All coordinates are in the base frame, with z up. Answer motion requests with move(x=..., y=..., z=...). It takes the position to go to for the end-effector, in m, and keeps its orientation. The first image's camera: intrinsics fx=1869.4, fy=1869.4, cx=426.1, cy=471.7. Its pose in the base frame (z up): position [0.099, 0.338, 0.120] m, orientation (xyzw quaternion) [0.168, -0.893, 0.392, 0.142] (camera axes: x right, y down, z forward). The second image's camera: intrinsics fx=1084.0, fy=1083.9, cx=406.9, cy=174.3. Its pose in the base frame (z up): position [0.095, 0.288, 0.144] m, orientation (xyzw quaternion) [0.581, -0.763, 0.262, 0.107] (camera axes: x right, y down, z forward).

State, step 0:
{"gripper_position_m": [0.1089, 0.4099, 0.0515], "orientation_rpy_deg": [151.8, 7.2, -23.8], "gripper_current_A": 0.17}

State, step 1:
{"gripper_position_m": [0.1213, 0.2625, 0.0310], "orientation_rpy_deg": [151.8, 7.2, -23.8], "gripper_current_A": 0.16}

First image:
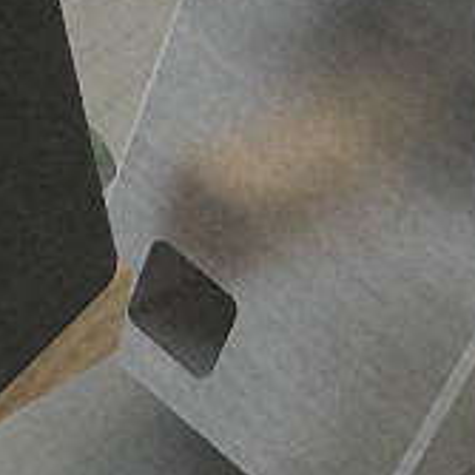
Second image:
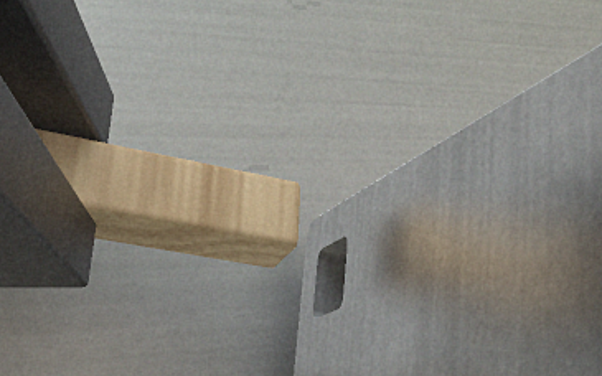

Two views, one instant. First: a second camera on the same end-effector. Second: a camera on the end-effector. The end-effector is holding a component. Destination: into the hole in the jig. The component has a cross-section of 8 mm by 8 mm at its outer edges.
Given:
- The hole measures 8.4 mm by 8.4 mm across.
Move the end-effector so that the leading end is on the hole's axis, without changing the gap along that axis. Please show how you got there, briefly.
Now at [0.1213, 0.2625, 0.0310]
Move by [-0.0040, 0.0018, -0.0021]
x: 0.1213 - 0.0040 = 0.1173
y: 0.2625 + 0.0018 = 0.2643
z: 0.0310 - 0.0021 = 0.0289
Answer: move(x=0.1173, y=0.2643, z=0.0289)

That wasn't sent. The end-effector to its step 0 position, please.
move(x=0.1089, y=0.4099, z=0.0515)

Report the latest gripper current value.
0.16 A
